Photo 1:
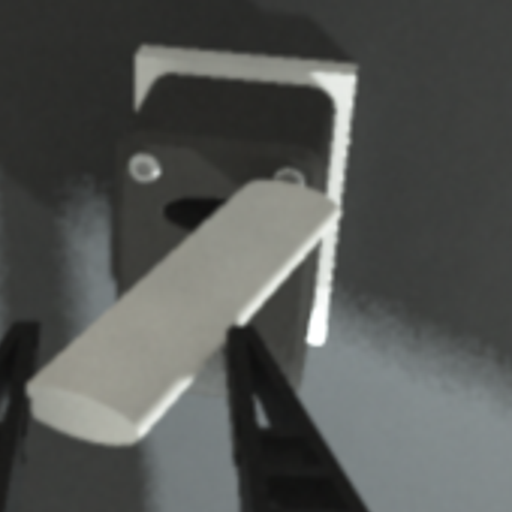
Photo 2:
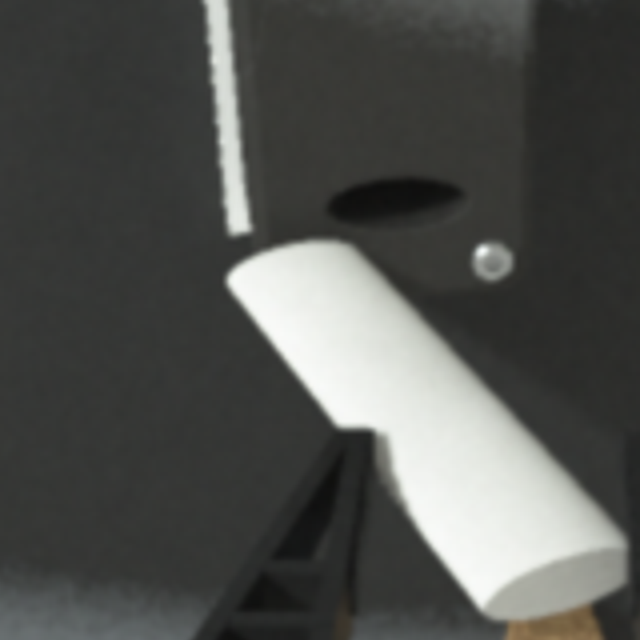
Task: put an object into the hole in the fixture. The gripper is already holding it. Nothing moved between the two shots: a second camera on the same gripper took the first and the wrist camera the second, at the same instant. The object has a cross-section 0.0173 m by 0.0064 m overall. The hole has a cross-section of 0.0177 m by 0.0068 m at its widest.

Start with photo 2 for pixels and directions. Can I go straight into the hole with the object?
No. Tilt the object's tail end 16 degrees left and 4 degrees towards the camera, pivoting on its tip. Shift the object 14.3 mm right and 3.3 mm towards the camera. Then guide it straight in.
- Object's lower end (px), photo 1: [291, 201]
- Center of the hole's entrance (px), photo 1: [212, 216]
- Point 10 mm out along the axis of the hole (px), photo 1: [202, 243]
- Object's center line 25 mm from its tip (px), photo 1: [228, 264]
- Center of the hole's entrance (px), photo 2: [398, 205]
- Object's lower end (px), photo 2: [295, 269]
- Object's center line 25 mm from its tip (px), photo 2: [375, 362]
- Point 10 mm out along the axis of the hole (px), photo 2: [409, 240]
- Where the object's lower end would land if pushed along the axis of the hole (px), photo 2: [293, 256]
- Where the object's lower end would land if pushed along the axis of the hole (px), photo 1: [293, 192]
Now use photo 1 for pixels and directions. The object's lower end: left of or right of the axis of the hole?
Right
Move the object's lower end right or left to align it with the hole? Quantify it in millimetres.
11.9 mm left
